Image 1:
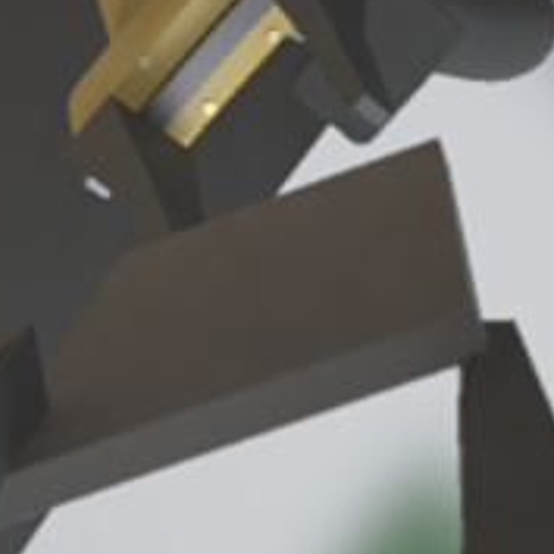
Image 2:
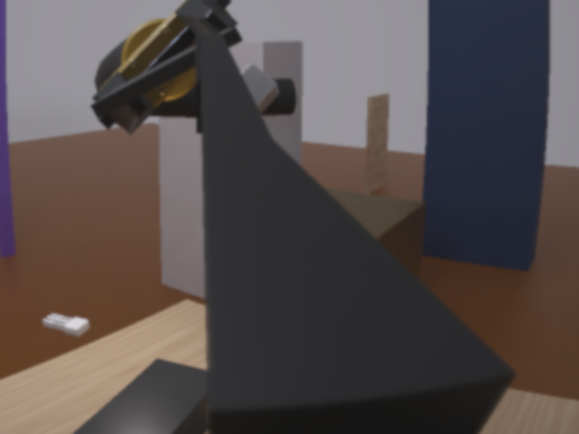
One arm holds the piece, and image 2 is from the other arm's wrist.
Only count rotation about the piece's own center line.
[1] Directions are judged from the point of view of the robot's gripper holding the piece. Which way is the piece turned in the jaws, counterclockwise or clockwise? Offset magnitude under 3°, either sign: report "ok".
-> Counterclockwise
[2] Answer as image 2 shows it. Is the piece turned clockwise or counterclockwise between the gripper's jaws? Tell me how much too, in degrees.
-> Clockwise, 17.8°
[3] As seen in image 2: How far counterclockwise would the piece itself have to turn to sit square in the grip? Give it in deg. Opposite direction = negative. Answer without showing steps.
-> 17.8
